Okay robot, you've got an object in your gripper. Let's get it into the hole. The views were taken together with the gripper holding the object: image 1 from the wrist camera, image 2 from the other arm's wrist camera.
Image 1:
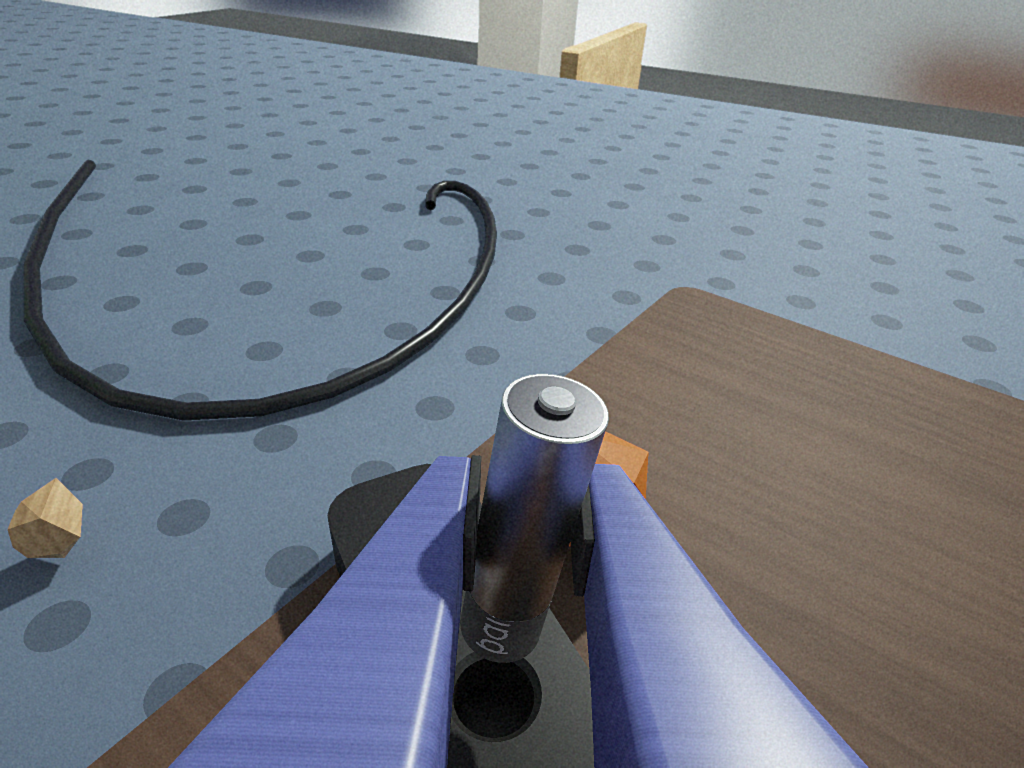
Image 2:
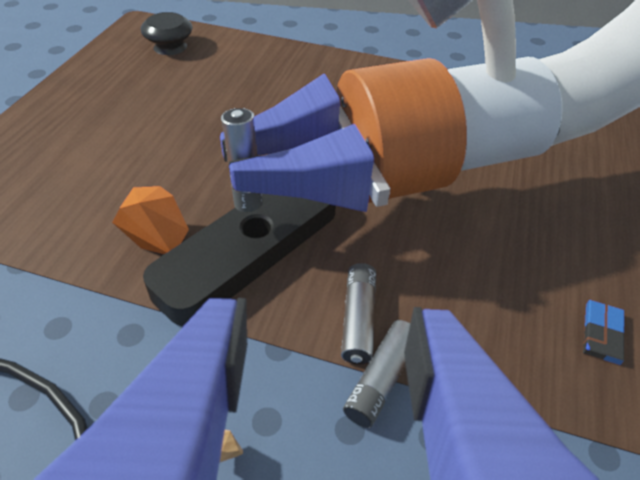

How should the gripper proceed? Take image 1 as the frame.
Swing the object's rear end 6 degrees left, pivoting on its tip. Move the object 3.0 mm toward the camera. Then guide it straight in.
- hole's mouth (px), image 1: [494, 692]
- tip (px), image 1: [500, 625]
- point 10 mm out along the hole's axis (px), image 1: [495, 663]
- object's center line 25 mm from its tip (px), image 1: [524, 531]
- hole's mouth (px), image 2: [256, 226]
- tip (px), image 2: [248, 203]
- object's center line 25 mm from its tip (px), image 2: [243, 162]
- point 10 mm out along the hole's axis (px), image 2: [255, 212]
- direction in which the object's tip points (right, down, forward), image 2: [0.01, 0.74, 0.67]
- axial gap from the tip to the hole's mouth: 16.8 mm
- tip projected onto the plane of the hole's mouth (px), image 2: [250, 226]
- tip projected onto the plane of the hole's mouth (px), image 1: [496, 676]
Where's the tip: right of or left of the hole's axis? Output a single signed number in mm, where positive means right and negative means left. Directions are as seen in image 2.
-3.1
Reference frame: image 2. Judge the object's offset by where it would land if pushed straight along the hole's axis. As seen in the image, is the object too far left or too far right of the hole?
Too far left
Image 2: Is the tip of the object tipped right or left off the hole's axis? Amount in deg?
1 degree right
